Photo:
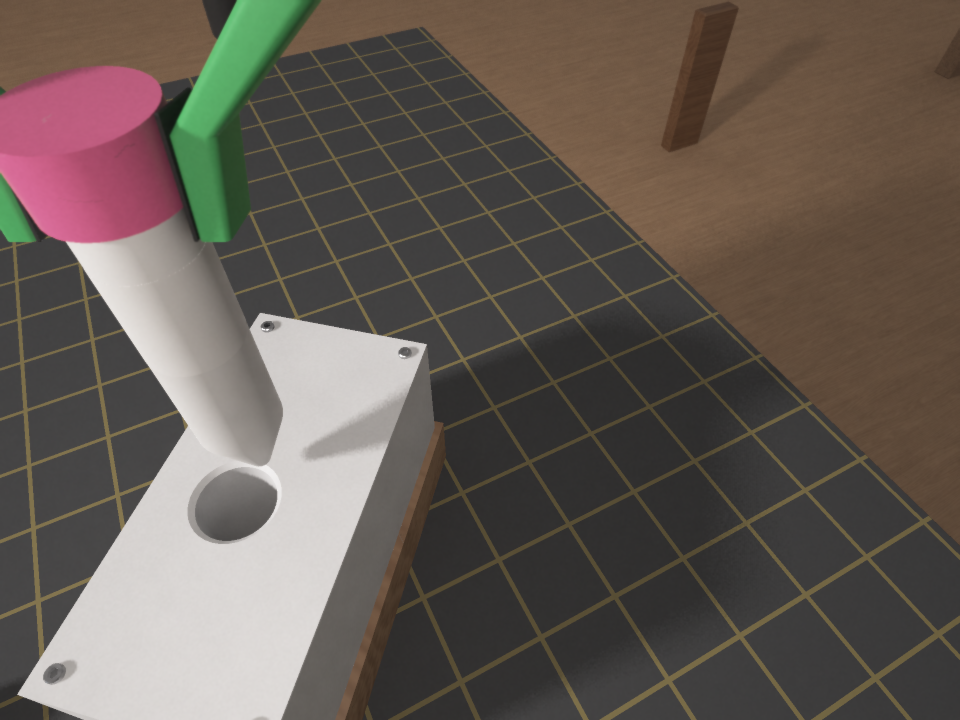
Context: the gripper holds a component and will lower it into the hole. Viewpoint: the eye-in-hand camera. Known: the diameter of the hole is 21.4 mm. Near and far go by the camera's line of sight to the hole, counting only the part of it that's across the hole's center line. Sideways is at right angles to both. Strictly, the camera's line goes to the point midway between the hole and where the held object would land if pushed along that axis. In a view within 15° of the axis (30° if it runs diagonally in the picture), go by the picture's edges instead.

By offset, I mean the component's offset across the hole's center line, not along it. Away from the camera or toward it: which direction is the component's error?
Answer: Away from the camera.

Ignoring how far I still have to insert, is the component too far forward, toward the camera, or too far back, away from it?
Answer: It's too far back.

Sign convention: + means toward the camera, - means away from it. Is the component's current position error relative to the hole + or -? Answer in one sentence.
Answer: The error is -.

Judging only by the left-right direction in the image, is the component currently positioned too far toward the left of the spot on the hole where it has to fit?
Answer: No

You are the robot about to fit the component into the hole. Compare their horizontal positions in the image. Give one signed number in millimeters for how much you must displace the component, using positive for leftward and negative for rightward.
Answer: +10.7 mm
